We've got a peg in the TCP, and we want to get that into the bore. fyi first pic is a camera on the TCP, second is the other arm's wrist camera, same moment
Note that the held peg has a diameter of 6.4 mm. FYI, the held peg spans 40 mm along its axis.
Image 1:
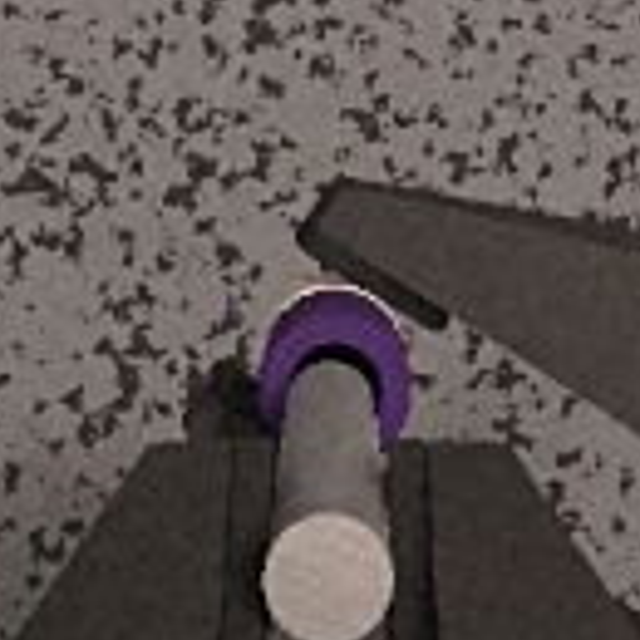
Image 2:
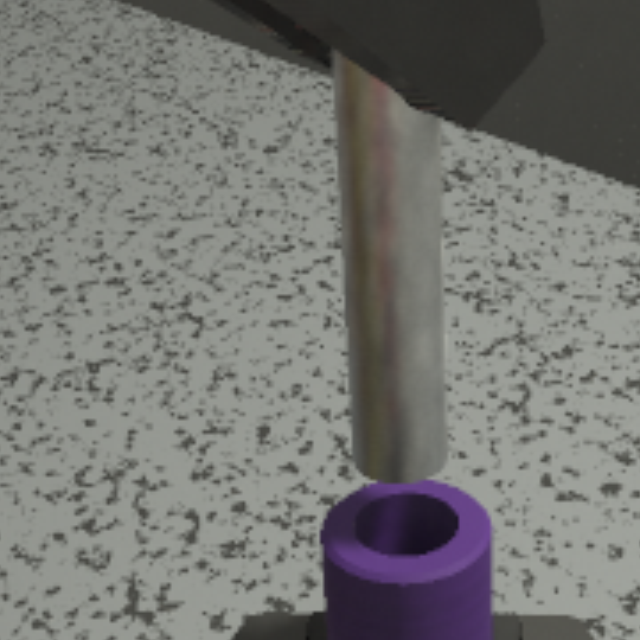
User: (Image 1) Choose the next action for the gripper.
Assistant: It's lined up and straight, so slide it straight in.
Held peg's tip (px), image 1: (329, 406)
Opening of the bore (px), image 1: (334, 391)
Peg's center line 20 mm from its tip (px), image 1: (329, 475)
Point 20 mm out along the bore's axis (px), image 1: (335, 455)
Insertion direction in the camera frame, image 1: [-0.02, 0.08, 1.00]
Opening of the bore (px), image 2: (405, 523)
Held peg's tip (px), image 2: (400, 457)
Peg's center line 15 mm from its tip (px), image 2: (392, 252)
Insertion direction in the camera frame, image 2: [0.02, 0.93, 0.37]
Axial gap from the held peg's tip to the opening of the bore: 5.1 mm
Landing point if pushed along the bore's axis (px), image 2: (402, 521)
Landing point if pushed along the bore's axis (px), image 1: (329, 391)
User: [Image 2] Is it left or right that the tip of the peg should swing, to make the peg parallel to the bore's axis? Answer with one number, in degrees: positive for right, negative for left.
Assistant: 0
